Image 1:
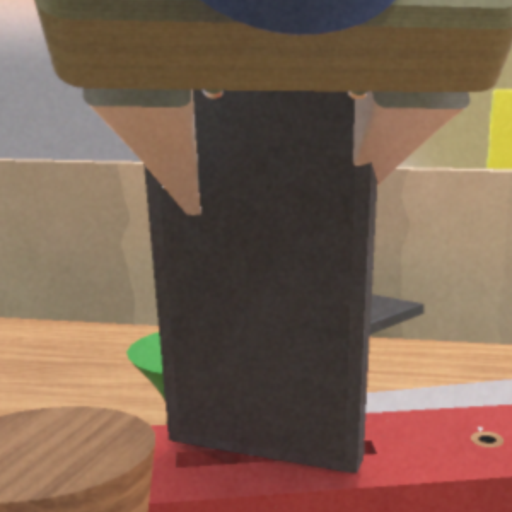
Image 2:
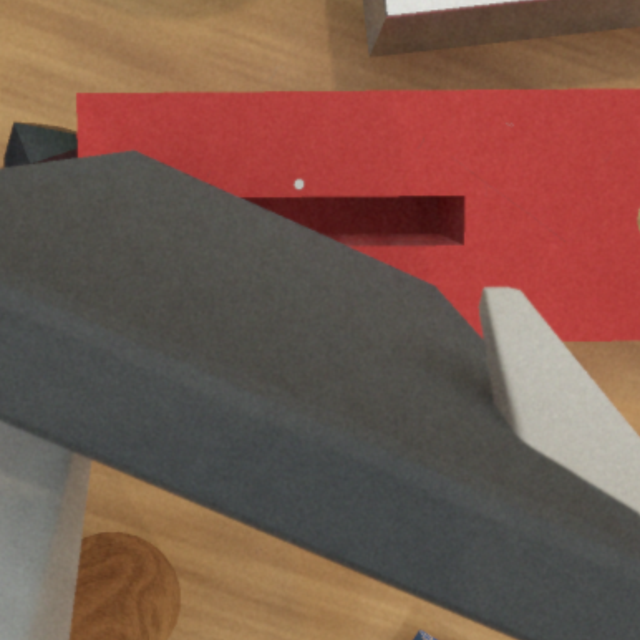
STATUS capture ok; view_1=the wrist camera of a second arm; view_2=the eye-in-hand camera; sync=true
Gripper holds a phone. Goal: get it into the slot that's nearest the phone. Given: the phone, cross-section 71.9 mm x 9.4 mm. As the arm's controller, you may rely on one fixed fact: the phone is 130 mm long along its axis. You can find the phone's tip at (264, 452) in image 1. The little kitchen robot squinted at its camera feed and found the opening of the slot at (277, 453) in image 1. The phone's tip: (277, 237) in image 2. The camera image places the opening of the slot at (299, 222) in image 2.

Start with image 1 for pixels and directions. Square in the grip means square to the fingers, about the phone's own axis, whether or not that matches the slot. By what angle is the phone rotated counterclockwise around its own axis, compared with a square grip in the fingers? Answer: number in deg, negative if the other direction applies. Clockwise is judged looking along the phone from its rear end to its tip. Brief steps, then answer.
Across its tip, its midline runs from (177, 436) to (357, 468)
Square in the fingers, that would run from (167, 458) to (358, 446)
So it's rolled about 25° clockwise
So: -25
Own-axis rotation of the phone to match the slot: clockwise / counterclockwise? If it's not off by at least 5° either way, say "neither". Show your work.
Across its tip, its midline runs from (177, 436) to (357, 468)
Matched to the slot, that would run from (167, 458) to (358, 446)
So it's rolled about 25° clockwise
So: Counterclockwise
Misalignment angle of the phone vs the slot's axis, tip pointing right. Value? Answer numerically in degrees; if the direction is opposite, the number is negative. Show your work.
Tip at (264, 452)
50 mm back along its center line: (262, 325)
If it were straight, that would be at (261, 322)
The difference has a component of 0.7 px right
At about 3.0 px/mm, that's 0.7 / 3.0 = 0.2 mm
Its rear end leans asin(0.2 / 50) = 0° that way
So: 0
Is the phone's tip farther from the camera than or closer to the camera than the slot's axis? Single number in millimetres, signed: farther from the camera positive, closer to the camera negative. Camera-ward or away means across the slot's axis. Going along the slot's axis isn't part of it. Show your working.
Tip at (264, 452), slot at (277, 453)
Gap along the axis ≈ 2.6 mm
Pushed straight in, it lands at (264, 458)
Its miss has a component of 4.8 px closer to the camera
Scale that way ≈ 1.36 px/mm
Offset = 4.8 / 1.36 = 3.5 mm
So: -3.5
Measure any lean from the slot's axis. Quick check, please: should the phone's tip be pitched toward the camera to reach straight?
Yes
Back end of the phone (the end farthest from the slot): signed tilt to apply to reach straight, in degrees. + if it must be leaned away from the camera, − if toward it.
3°
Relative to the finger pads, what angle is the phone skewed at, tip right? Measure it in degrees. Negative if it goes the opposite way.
0
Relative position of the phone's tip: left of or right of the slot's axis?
Left
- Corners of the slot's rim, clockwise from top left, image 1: (176, 452), (371, 439), (377, 454), (175, 467)
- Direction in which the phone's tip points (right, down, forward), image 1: [-0.03, 0.88, 0.47]
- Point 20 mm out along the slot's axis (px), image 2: (300, 228)
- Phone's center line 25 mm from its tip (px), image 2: (275, 253)
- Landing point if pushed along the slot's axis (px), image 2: (278, 236)
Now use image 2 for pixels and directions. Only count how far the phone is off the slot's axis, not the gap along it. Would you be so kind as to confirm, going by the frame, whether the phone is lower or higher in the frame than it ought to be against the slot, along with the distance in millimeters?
Lower, 3.3 mm
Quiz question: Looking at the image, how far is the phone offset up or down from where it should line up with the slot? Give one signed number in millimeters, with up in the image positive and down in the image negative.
-3.3 mm
